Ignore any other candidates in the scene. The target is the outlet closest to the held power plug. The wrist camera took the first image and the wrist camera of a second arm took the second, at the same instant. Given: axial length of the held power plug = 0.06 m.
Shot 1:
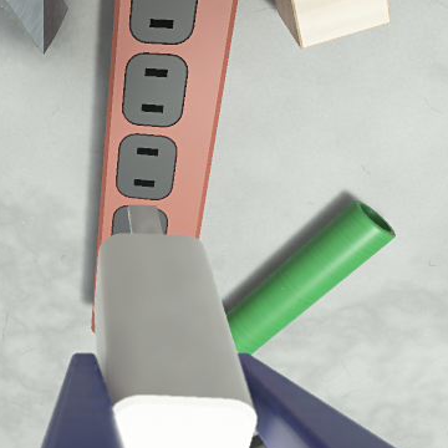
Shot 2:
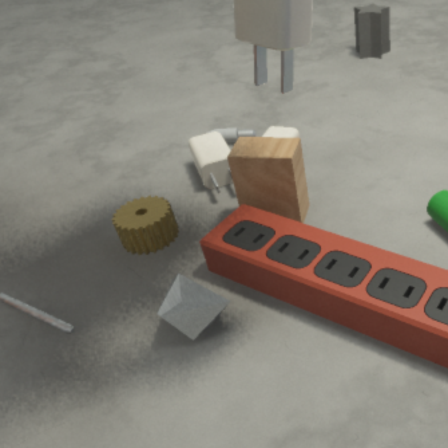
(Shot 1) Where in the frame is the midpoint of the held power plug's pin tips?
x=139, y=230
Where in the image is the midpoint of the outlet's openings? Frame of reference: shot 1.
x=154, y=90
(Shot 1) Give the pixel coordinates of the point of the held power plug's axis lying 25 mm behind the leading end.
x=151, y=302
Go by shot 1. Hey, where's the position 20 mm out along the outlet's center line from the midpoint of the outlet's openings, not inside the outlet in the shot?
x=152, y=110
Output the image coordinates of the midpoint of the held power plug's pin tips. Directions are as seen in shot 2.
x=273, y=88
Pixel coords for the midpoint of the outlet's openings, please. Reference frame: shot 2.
x=293, y=250
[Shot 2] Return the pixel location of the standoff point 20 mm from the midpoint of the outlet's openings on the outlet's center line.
x=288, y=220
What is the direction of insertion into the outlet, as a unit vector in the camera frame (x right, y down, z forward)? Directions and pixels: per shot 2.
[0.05, 0.78, 0.62]
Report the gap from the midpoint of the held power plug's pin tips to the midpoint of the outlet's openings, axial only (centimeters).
8.88
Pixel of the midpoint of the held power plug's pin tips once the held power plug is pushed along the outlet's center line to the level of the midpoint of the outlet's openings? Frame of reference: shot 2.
x=300, y=253
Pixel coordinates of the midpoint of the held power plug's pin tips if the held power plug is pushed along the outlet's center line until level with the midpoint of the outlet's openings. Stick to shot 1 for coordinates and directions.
x=152, y=103
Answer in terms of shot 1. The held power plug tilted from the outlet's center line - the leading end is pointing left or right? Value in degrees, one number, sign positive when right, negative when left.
-9
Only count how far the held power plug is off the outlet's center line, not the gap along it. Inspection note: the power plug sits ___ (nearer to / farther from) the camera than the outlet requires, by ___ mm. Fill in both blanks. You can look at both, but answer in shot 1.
Farther from, 4.6 mm
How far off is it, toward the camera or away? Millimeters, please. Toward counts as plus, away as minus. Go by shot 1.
-4.6 mm
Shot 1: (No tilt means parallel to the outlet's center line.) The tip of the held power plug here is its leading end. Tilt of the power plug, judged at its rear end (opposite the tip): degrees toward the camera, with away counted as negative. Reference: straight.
-5°
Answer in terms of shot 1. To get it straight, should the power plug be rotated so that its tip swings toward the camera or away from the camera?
Away from the camera
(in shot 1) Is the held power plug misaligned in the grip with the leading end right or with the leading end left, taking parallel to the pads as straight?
Right
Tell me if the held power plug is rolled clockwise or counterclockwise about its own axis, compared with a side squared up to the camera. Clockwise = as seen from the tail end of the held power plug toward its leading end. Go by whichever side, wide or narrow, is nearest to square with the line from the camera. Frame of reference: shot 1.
Clockwise
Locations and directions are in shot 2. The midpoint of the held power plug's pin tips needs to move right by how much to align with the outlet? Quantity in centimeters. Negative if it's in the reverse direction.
-0.34
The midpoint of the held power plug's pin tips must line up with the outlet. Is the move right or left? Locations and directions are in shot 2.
Left
